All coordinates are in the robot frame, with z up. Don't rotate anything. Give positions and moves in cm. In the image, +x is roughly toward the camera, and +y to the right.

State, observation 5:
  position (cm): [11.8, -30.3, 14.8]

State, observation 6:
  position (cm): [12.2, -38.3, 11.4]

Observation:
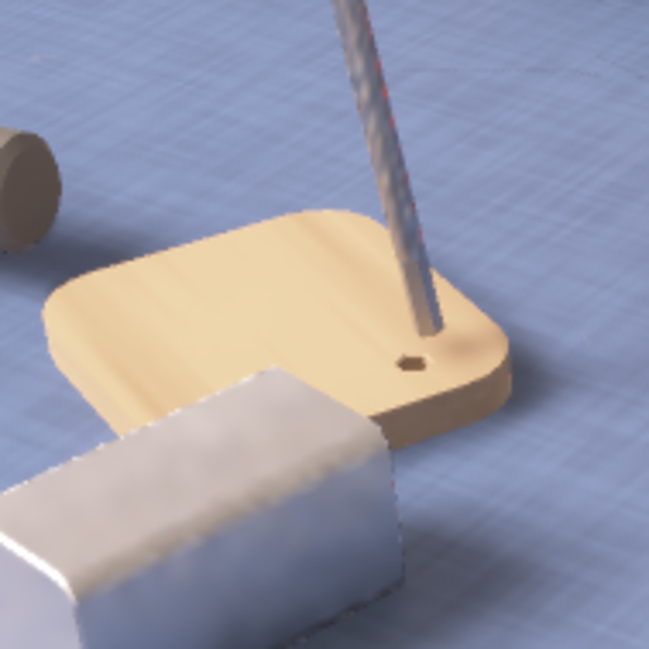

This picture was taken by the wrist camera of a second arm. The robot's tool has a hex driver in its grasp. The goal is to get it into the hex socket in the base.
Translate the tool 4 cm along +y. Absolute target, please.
[12.2, -34.3, 11.4]
